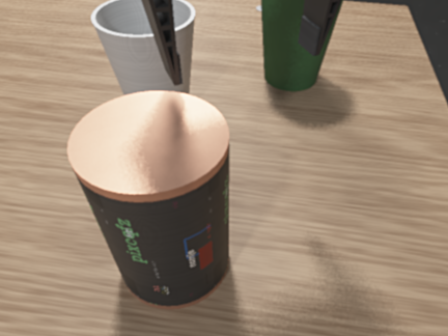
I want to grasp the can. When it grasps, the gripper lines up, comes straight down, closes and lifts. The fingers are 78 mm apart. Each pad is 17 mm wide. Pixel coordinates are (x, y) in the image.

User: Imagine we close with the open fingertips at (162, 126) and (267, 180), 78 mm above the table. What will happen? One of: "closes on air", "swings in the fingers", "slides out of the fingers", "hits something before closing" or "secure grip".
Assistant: slides out of the fingers
